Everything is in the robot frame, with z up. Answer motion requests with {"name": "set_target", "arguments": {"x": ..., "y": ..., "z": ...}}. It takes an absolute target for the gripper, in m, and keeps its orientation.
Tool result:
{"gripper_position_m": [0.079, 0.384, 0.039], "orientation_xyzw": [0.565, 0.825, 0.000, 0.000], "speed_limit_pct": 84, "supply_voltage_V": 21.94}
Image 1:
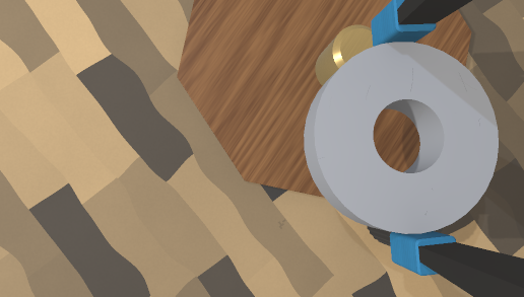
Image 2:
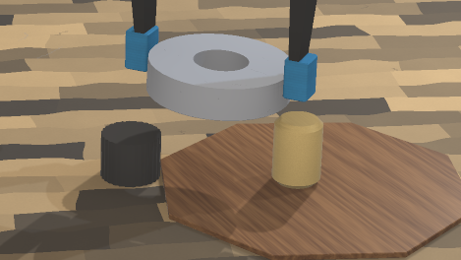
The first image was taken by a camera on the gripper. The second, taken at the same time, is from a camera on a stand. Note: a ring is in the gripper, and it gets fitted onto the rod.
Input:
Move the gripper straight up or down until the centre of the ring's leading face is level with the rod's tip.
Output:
{"name": "set_target", "arguments": {"x": 0.079, "y": 0.384, "z": 0.033}}
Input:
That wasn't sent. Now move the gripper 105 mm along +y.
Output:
{"name": "set_target", "arguments": {"x": 0.079, "y": 0.489, "z": 0.039}}
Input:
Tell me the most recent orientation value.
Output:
[0.565, 0.825, 0.000, 0.000]
